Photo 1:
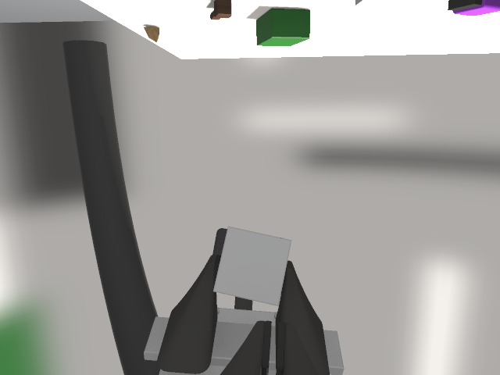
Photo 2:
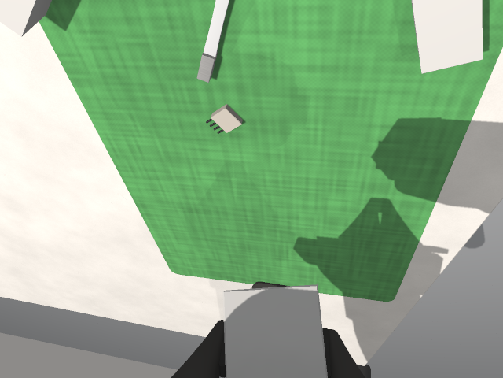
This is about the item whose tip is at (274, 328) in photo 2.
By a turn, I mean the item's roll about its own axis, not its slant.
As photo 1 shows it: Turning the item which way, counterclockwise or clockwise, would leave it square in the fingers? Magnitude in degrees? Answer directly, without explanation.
Counterclockwise, 8 degrees

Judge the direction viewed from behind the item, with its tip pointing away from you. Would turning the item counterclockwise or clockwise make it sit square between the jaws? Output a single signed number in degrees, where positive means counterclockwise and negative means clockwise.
-8

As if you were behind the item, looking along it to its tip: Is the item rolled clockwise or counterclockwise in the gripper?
Counterclockwise

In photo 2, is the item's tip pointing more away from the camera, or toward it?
Away
